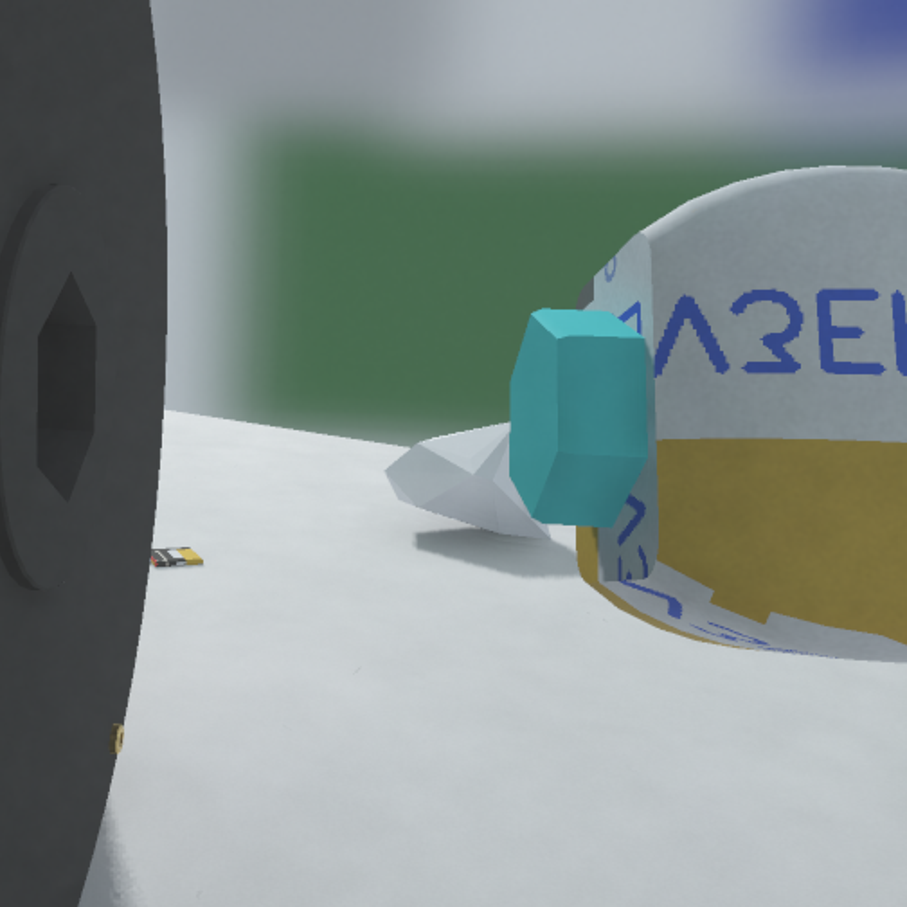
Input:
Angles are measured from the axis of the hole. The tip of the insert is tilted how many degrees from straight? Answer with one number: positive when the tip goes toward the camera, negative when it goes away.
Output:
+3°
